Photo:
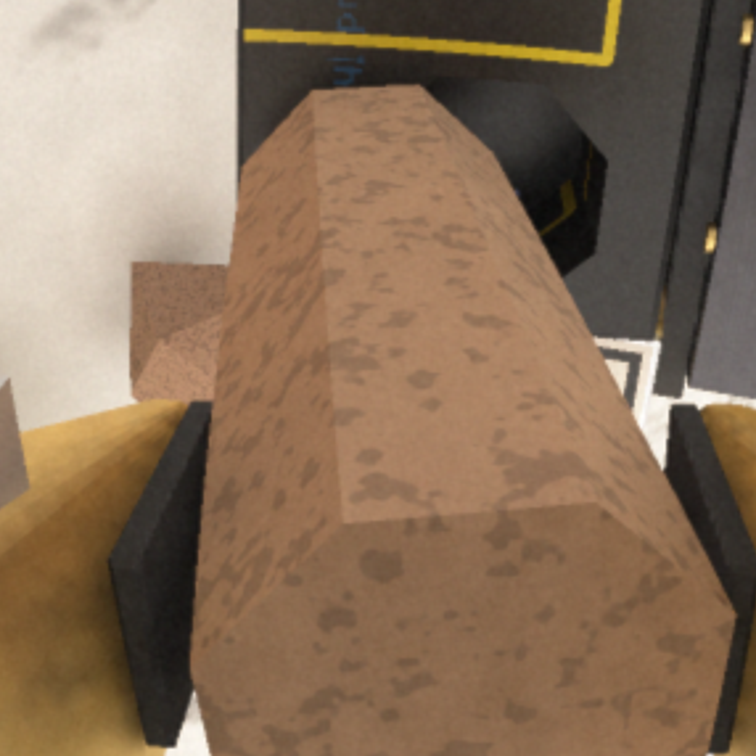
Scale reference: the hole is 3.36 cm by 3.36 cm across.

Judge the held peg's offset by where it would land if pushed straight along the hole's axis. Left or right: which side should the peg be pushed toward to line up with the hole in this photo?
right
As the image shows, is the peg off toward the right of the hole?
No
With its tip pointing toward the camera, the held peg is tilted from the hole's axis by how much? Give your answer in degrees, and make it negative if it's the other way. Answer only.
-2
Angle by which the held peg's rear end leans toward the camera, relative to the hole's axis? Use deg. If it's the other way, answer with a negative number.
2
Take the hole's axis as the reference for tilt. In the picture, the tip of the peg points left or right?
left
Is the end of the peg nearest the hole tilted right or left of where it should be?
left
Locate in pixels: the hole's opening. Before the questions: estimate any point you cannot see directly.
(481, 197)
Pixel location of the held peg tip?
(369, 207)
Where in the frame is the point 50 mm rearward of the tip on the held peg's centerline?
(405, 397)
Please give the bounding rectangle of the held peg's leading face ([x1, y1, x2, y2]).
[243, 85, 492, 320]
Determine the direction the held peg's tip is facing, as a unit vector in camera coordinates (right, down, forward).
[-0.15, -0.51, 0.85]
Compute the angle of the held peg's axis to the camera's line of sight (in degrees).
21 degrees
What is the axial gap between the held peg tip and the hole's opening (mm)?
7.8 mm
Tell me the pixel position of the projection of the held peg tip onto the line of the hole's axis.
(480, 218)
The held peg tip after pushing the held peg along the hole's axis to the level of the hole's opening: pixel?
(375, 187)
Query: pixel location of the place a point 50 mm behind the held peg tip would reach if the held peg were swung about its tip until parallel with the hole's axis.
(317, 404)
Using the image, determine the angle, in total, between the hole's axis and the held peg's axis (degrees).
9 degrees
